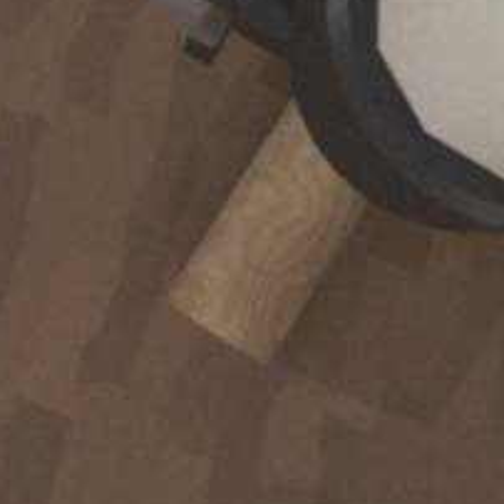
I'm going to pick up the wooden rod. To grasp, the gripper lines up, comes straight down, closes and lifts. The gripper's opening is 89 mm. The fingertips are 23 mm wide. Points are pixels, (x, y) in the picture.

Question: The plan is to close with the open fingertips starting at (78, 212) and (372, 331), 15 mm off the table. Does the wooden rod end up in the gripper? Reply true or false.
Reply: true
